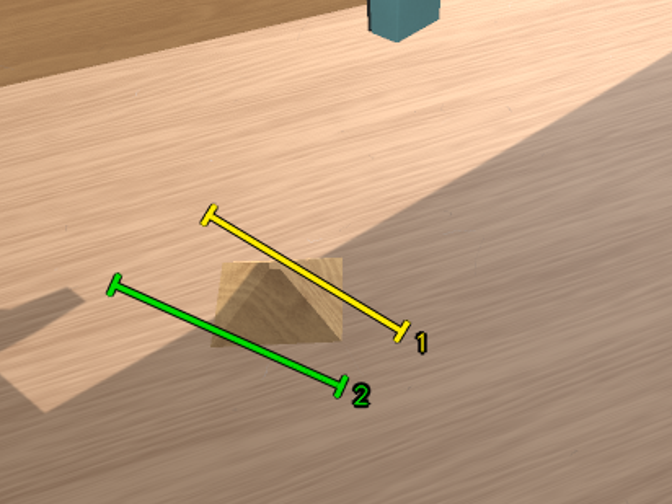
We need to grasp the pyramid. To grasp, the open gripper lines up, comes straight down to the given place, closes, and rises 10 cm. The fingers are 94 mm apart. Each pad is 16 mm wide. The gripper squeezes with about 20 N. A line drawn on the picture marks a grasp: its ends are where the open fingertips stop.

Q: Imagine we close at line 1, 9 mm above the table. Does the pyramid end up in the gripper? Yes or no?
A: No
